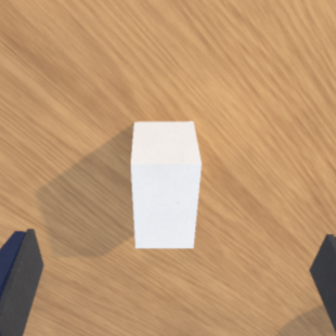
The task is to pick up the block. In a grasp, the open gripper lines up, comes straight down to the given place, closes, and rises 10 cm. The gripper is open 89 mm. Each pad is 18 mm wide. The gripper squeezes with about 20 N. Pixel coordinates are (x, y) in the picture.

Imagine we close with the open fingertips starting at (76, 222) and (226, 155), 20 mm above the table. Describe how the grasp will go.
It's held firmly, and lifts cleanly.
